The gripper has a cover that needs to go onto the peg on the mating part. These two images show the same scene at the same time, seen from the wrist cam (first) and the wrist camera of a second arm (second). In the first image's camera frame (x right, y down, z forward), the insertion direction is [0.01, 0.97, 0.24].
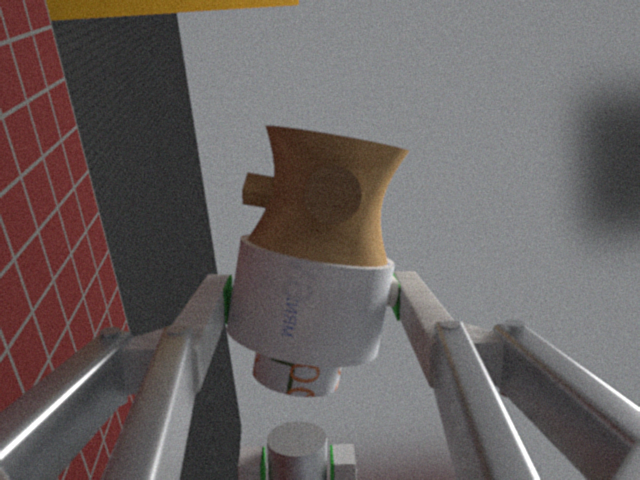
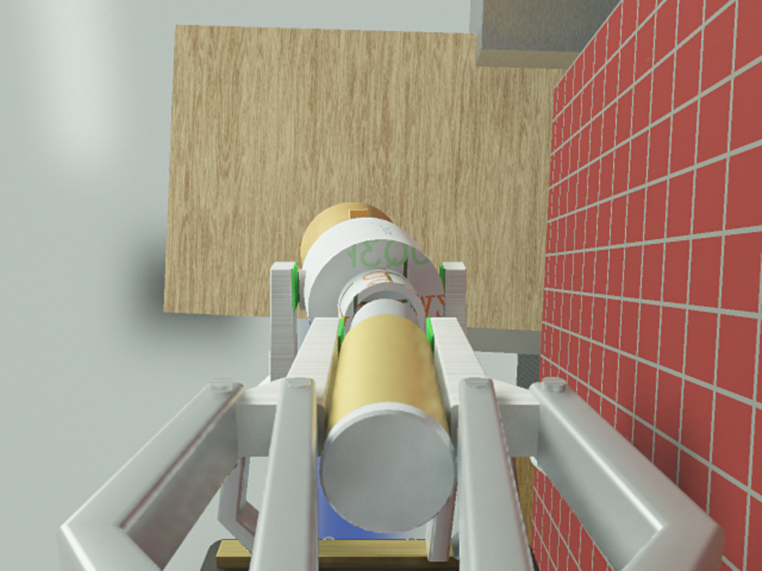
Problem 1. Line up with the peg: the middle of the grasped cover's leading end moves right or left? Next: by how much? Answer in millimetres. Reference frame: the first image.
right, 0.1 mm

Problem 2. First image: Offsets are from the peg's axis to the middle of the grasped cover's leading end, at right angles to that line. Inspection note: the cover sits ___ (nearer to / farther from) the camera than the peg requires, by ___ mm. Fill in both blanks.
Nearer to, 4.4 mm

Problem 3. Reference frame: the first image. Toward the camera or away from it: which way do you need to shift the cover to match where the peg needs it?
Away

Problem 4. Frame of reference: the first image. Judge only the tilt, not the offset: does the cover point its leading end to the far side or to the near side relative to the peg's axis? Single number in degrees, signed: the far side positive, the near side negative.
-6

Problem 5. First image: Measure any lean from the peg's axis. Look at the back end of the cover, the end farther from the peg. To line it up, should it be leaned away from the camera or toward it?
Toward it

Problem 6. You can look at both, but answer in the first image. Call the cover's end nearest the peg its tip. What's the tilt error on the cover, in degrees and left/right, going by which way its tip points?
11° left

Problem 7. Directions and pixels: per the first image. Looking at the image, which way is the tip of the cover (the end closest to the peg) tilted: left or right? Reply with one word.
left
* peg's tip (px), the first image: [296, 438]
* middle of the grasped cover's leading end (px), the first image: [295, 378]
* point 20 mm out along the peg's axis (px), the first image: [295, 382]
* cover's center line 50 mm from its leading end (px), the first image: [322, 221]
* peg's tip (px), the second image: [385, 332]
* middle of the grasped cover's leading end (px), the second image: [384, 321]
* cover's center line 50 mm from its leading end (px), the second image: [360, 270]
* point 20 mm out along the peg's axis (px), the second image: [385, 311]
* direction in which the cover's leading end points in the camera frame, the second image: [0.18, 0.34, -0.92]
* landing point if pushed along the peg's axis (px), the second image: [385, 347]
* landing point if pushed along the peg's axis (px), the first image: [296, 445]

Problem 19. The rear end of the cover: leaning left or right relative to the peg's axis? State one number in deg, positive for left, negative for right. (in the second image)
10
